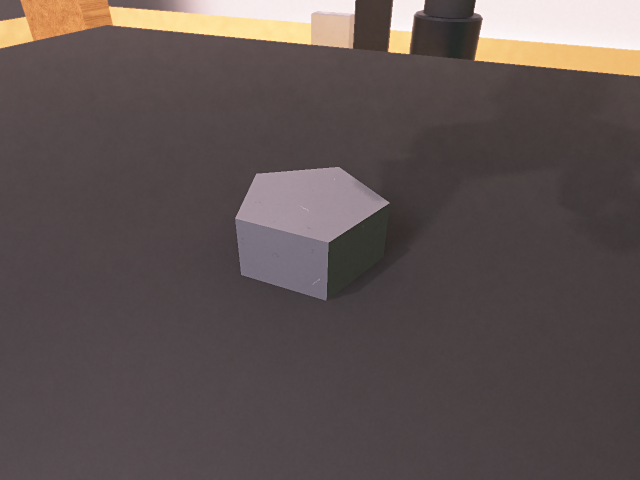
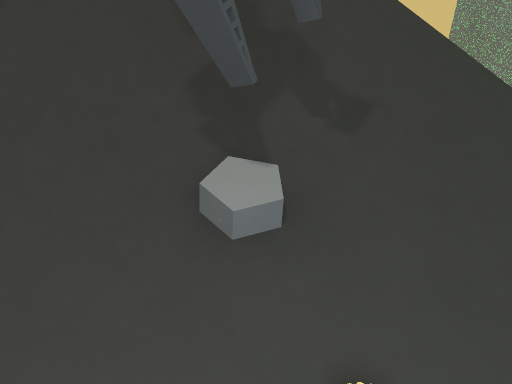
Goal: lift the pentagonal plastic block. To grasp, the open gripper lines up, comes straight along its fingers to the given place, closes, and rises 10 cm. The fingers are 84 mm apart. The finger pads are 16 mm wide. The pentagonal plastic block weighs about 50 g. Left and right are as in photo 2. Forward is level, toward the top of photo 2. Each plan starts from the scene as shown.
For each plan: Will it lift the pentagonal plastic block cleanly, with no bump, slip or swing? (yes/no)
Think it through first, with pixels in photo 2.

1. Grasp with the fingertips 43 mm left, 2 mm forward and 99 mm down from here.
Open fingertips: [175, 207] and [238, 141]
Their height above the table: 20 mm
Way in: clear.
The fingers overlap it by 3 mm from their tips.
They meet a corner or a slope.
That's too steep for friction to hold.
Answer: no

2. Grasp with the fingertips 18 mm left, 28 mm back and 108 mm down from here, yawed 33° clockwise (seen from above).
Open fingertips: [186, 231] and [297, 194]
Their height above the table: 10 mm
Way in: clear.
The fingers overlap it by 20 mm from their tips.
Width at the pads: 52 mm
Once gripped, the pads press on it about 20° from head-on.
Weight: about 50 g
Center of mass: [243, 196]
The pads can hold that.
Answer: yes

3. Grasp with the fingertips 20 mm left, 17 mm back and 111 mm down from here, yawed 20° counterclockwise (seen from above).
Open fingertips: [230, 246] and [249, 166]
Their height above the table: 8 mm
Way in: clear.
The fingers overlap it by 23 mm from their tips.
Width at the pads: 55 mm
Once gripped, the pads press on it head-on.
Weight: about 50 g
Center of mass: [243, 196]
The pads can hold that.
Answer: yes

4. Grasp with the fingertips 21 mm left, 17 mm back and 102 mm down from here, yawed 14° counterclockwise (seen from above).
Open fingertips: [222, 236] and [254, 158]
Their height above the table: 16 mm
Way in: clear.
The fingers overlap it by 14 mm from their tips.
Width at the pads: 54 mm
Once gripped, the pads press on it head-on.
Weight: about 50 g
Center of mass: [243, 196]
The pads can hold that.
Answer: yes

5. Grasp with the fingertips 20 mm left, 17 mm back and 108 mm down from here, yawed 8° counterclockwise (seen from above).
Open fingertips: [217, 241] and [261, 166]
Their height above the table: 10 mm
Way in: clear.
The fingers overlap it by 21 mm from their tips.
Width at the pads: 54 mm
Once gripped, the pads press on it head-on.
Weight: about 50 g
Center of mass: [243, 196]
The pads can hold that.
Answer: yes
